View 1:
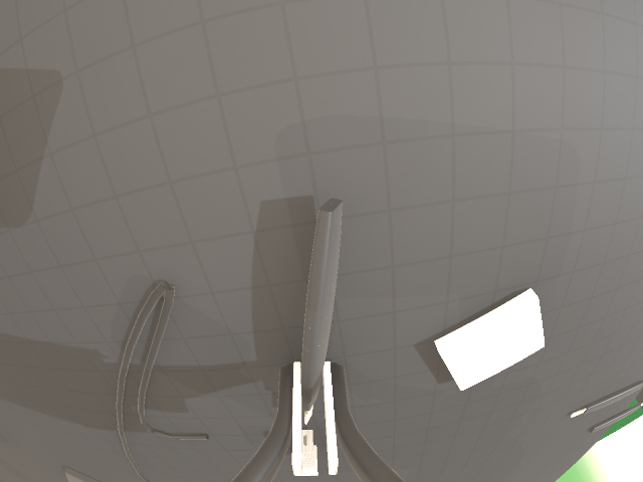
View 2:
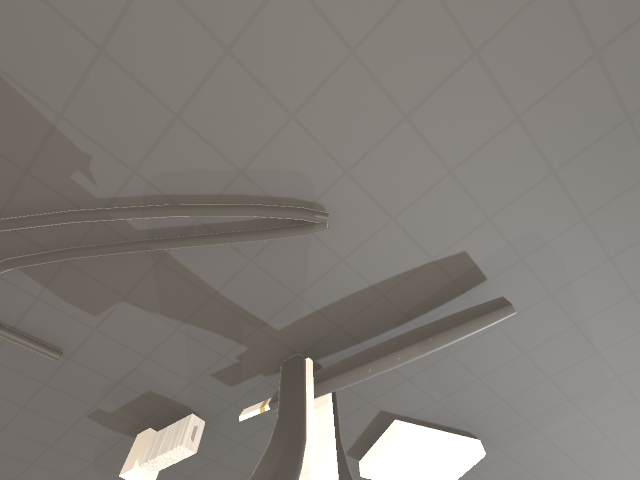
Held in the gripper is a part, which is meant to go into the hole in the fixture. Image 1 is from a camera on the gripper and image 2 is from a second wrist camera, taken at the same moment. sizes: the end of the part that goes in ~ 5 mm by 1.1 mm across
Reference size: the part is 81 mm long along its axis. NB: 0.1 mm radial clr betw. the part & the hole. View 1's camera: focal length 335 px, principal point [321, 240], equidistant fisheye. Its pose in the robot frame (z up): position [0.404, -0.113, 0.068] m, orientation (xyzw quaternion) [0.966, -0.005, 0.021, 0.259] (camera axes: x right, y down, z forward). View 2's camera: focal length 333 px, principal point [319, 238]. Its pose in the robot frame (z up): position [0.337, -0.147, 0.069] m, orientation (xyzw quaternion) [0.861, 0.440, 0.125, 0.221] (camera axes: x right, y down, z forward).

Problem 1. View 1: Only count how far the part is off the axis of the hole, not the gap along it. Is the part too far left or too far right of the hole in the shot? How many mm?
Right, 1.5 mm
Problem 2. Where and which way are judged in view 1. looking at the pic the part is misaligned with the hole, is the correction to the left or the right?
to the left
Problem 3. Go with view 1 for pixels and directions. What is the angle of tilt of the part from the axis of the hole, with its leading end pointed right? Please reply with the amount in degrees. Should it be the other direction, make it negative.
-4.7
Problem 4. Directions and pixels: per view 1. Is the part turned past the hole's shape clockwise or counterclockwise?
clockwise
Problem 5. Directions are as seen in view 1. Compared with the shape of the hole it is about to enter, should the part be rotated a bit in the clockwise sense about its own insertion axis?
No
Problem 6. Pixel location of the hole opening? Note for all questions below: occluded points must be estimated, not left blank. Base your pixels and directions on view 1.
[305, 440]
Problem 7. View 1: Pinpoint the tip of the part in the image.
[307, 419]
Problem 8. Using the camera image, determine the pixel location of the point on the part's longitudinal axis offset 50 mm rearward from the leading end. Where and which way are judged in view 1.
[318, 319]
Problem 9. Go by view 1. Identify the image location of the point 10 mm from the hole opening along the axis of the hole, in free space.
[304, 429]
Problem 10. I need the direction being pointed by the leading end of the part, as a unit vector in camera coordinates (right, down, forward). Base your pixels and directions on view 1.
[-0.08, 0.86, 0.50]
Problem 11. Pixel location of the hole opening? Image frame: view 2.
[194, 432]
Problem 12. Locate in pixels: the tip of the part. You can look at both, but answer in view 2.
[242, 414]
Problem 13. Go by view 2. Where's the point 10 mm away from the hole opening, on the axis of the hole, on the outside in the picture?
[217, 421]
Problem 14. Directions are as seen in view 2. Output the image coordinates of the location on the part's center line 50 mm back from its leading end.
[393, 352]
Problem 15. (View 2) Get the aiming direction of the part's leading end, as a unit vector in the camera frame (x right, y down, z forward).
[-0.86, 0.46, 0.24]
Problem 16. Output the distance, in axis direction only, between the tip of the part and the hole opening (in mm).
19.1 mm
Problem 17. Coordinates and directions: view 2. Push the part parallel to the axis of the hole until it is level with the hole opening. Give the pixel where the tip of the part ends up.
[196, 437]
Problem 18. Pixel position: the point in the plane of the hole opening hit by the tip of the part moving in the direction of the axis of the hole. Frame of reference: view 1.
[309, 441]
